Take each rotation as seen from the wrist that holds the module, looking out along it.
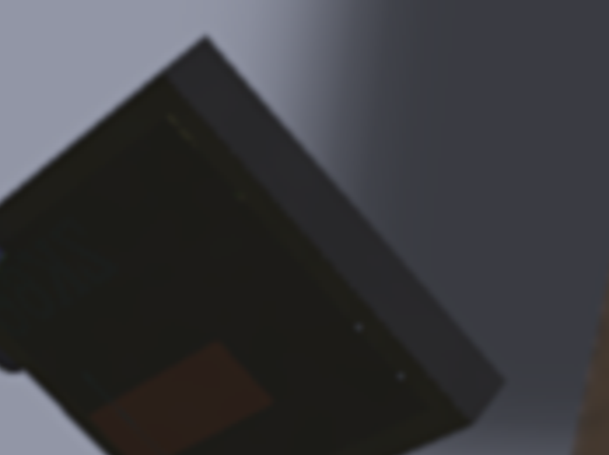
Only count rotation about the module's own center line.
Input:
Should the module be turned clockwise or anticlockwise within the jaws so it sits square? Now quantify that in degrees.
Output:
Clockwise, 16°
